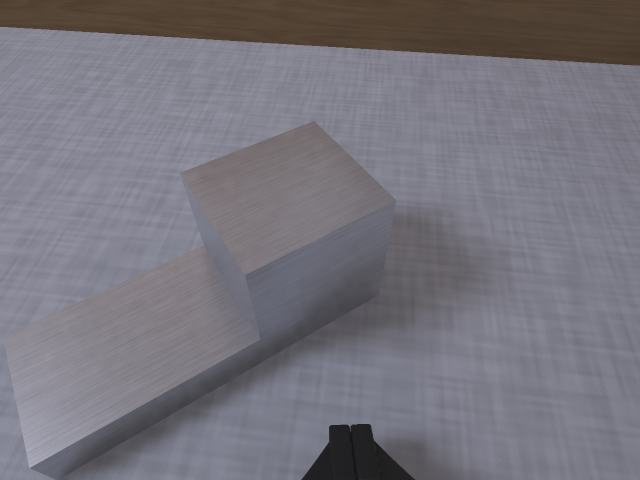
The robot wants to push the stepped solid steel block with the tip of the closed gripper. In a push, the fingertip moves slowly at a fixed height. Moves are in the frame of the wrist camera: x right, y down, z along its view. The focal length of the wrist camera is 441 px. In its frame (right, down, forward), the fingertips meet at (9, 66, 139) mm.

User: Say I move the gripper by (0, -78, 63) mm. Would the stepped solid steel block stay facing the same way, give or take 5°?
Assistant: No.
